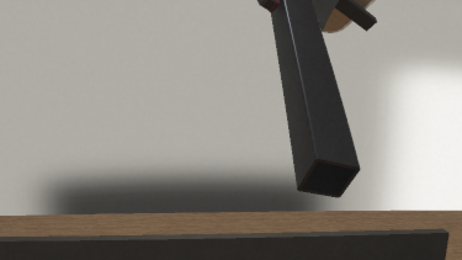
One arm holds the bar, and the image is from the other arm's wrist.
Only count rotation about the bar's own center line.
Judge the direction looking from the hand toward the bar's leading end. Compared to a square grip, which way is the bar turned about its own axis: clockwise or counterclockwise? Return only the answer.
clockwise

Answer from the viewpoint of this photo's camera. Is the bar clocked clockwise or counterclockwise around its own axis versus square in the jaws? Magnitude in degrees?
18° counterclockwise
